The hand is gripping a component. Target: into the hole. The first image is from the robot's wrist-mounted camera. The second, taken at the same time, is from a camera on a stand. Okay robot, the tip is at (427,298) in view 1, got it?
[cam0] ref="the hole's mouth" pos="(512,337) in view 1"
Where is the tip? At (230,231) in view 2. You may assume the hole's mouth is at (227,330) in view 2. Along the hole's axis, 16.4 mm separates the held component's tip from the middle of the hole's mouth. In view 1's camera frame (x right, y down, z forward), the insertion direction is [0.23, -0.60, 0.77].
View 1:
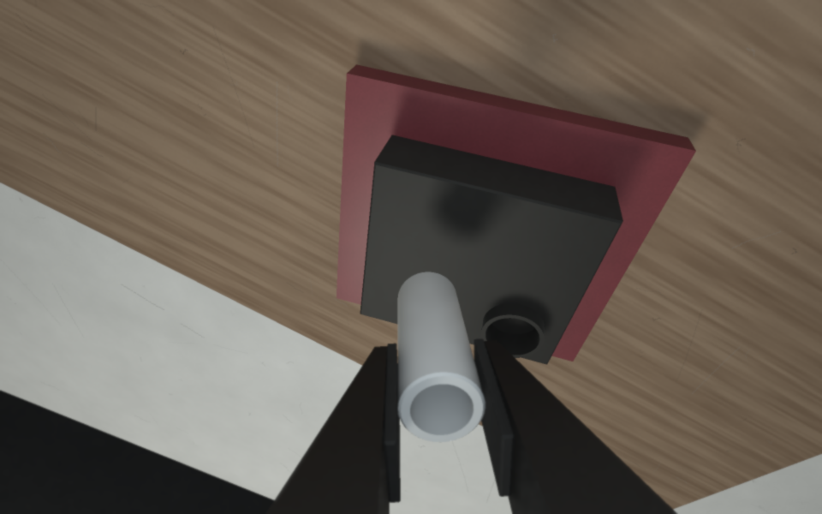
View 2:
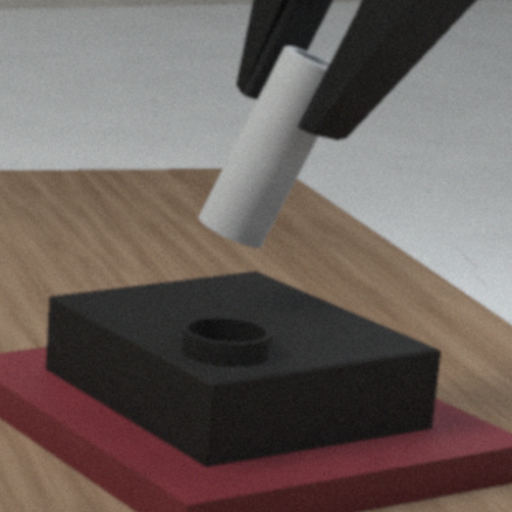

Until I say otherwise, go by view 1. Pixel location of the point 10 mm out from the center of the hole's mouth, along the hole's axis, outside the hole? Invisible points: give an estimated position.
(510,357)
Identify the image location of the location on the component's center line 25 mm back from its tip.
(432,339)
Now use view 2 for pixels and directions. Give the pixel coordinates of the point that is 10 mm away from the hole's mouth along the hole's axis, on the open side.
(229,294)
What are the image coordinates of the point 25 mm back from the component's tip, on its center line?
(269,154)
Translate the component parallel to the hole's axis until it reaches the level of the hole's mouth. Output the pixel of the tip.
(225,285)
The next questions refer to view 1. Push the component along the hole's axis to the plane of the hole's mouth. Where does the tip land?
(436,268)
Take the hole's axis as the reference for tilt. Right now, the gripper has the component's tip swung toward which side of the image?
Left
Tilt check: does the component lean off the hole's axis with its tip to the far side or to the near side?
Far side
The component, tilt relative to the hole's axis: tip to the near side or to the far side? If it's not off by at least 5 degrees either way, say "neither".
Far side
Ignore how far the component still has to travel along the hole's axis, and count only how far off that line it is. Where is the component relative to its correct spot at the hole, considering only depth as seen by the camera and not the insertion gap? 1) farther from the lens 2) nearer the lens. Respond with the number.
2
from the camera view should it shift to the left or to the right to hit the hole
to the right
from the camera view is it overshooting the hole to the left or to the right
to the left
